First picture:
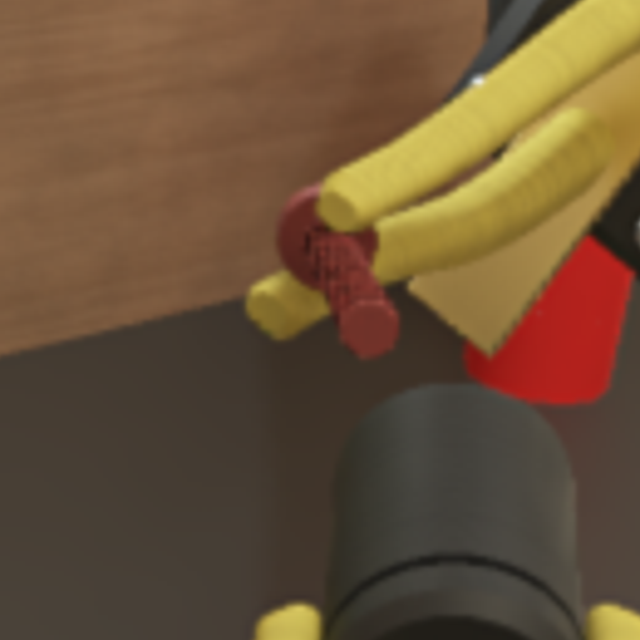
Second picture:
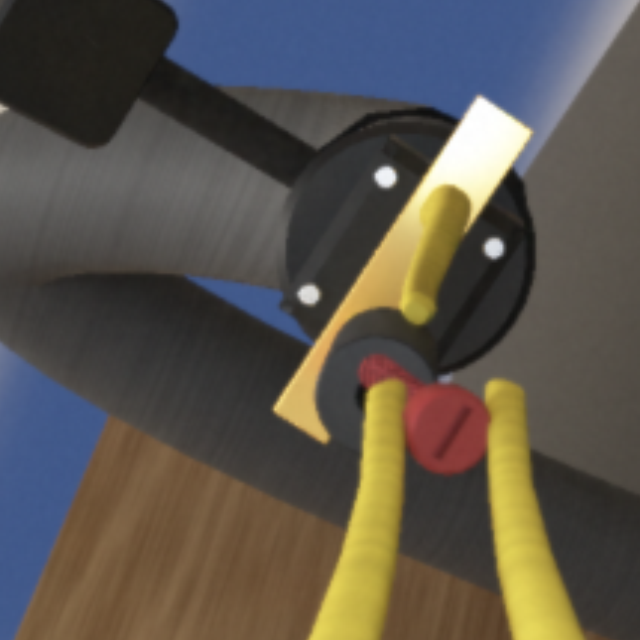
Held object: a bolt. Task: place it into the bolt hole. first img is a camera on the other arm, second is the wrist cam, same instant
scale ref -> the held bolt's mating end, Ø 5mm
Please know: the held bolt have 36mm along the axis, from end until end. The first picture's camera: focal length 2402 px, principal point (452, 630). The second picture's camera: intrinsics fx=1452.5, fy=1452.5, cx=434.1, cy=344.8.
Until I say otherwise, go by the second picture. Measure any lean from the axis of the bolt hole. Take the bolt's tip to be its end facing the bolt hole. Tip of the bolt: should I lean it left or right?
Right.

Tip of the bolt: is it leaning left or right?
Left.

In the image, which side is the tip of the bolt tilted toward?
Left

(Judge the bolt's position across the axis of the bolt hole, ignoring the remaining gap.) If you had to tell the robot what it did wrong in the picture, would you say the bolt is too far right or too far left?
I'd say it's too far right.

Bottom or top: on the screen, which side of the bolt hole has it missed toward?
top
